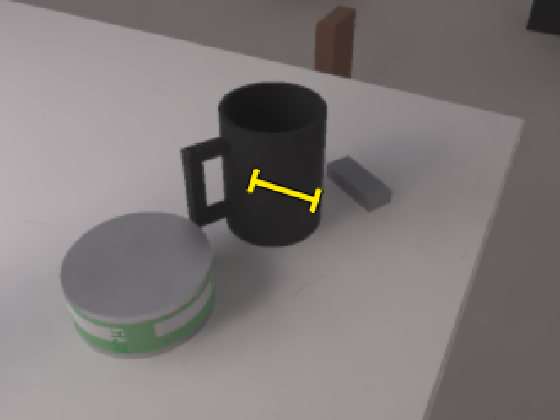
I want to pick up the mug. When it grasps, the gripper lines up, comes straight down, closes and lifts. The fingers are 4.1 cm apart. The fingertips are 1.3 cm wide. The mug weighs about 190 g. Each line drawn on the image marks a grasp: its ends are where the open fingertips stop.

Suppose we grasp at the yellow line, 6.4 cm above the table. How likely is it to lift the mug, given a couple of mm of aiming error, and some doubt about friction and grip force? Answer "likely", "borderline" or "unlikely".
unlikely
